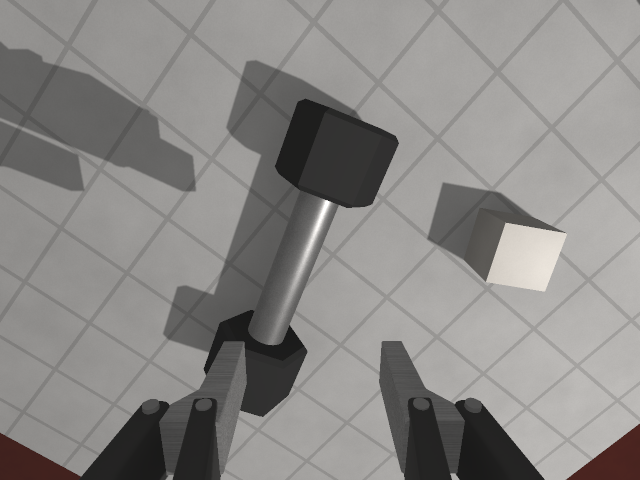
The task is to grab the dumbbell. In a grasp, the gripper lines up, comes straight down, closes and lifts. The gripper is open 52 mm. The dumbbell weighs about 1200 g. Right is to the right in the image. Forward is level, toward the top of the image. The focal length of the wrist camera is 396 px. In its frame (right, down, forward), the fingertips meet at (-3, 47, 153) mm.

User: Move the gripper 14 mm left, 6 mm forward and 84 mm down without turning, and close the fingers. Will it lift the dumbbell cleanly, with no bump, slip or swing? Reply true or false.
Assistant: false

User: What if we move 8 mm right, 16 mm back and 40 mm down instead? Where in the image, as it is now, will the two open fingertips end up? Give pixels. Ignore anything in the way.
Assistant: (276, 342) and (381, 342)

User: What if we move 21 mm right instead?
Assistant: (300, 363) and (434, 363)

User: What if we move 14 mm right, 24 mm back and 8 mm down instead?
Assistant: (286, 400) and (408, 400)

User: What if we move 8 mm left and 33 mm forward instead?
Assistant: (217, 283) and (361, 283)
